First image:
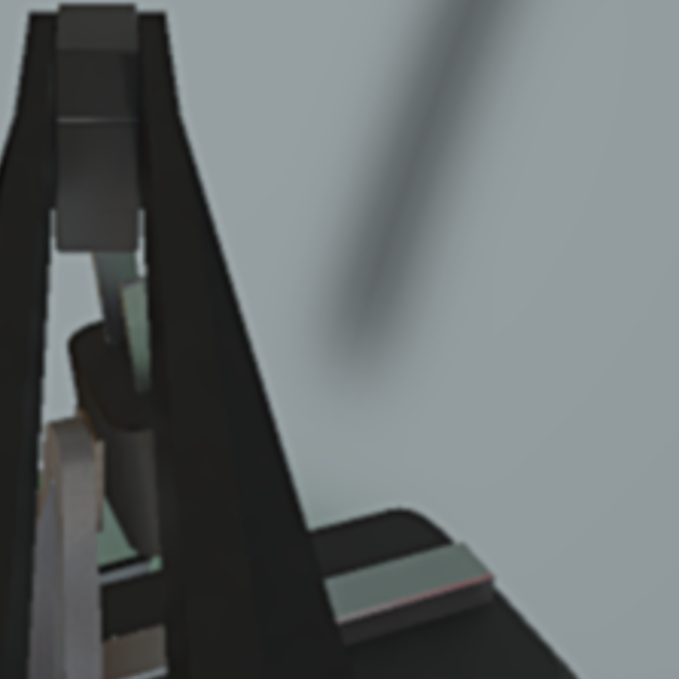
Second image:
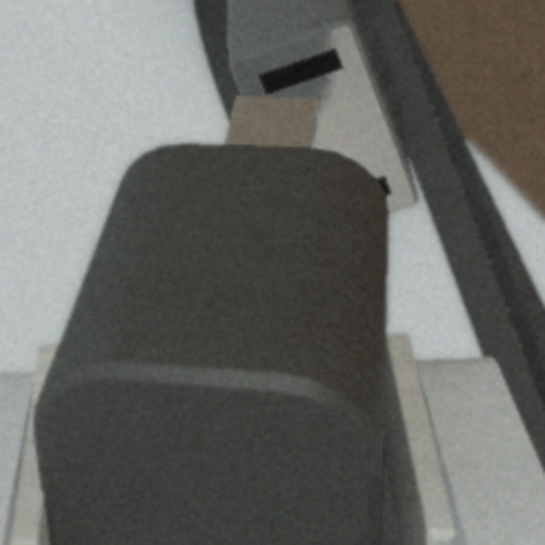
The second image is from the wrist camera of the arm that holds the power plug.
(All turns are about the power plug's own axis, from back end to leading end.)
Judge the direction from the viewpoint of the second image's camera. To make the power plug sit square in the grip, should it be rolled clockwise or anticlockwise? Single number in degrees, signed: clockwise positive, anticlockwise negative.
+0.2
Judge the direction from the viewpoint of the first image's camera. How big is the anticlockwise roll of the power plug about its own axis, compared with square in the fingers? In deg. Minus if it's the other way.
-0.2
